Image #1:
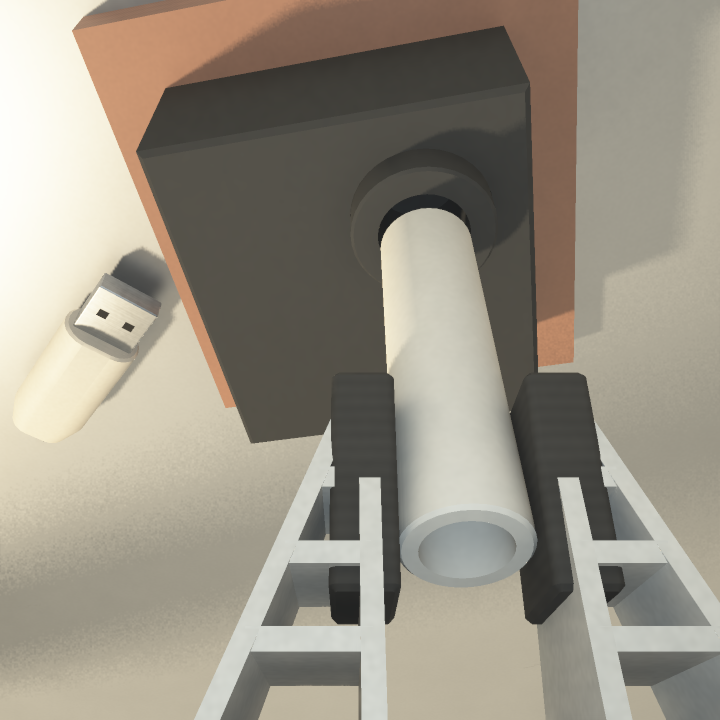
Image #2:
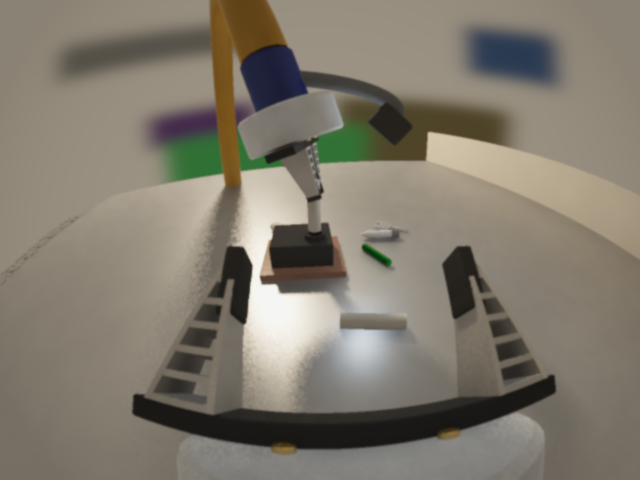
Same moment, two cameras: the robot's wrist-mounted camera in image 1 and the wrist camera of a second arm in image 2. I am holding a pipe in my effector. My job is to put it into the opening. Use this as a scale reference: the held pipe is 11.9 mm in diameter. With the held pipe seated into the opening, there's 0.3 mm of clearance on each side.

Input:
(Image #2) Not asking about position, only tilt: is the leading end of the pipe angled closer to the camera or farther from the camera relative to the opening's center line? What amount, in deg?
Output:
0 degrees
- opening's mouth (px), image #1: (424, 235)
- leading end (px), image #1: (426, 248)
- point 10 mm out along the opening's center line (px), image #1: (430, 279)
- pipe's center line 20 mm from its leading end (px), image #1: (439, 347)
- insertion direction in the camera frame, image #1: [0.00, -0.65, 0.76]
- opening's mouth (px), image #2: (314, 232)
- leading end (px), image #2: (314, 229)
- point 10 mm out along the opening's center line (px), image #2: (314, 222)
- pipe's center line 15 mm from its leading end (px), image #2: (314, 214)
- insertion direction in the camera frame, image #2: [0.03, 0.89, 0.45]
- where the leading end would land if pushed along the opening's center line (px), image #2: (314, 232)
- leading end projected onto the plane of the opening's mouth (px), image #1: (424, 235)

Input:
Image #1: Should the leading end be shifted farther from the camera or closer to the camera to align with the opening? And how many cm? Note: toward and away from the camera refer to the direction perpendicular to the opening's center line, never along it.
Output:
0.00 cm

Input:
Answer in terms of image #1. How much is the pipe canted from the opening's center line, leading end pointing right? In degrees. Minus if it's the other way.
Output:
0

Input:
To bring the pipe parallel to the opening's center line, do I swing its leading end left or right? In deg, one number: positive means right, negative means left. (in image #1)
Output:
0
